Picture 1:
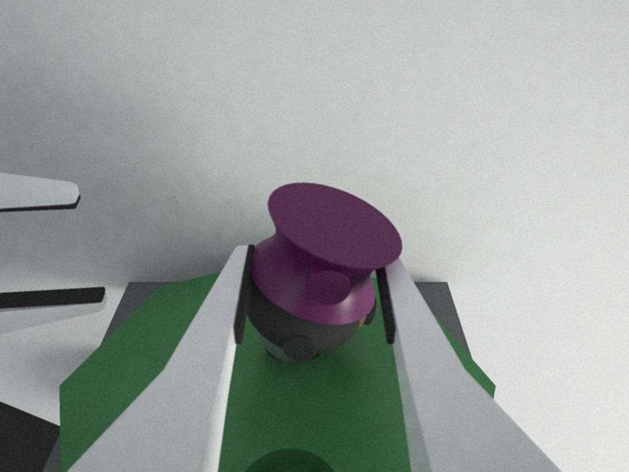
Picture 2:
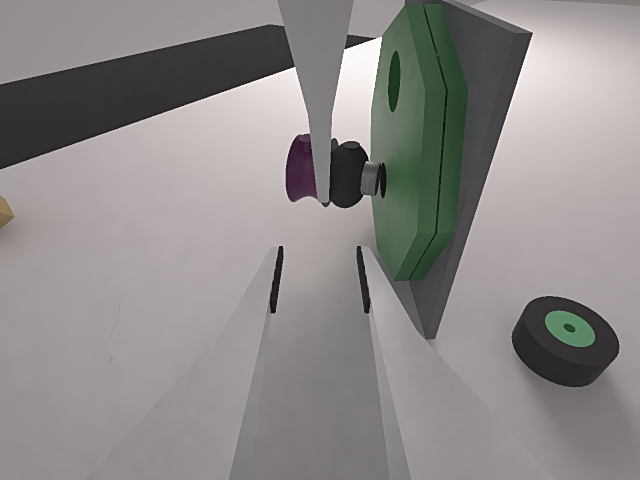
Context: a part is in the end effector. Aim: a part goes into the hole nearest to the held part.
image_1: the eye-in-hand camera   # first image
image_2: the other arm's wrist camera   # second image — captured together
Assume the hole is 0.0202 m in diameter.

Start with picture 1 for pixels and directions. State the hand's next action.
Tilt the part's back end 19 deg to the left, pivoting on its tip. Shift the part 3.1 mm to the right and 2.4 mm further from the camera. Then guide it straight in.
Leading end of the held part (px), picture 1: [286, 339]
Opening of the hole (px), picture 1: [295, 341]
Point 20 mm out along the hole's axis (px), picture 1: [293, 297]
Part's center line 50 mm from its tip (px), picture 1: [336, 222]
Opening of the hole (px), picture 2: [382, 180]
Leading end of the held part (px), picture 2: [378, 179]
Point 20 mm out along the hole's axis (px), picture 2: [349, 181]
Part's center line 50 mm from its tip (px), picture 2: [298, 169]
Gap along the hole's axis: 3.6 mm
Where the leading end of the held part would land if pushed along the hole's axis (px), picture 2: [384, 179]
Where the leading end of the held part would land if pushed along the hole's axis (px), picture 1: [286, 346]
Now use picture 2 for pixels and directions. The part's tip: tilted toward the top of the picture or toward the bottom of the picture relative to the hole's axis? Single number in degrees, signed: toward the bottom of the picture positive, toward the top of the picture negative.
+9
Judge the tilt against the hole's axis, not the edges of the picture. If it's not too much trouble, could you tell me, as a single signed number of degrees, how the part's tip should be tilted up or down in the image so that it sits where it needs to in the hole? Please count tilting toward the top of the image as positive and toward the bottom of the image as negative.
+9°
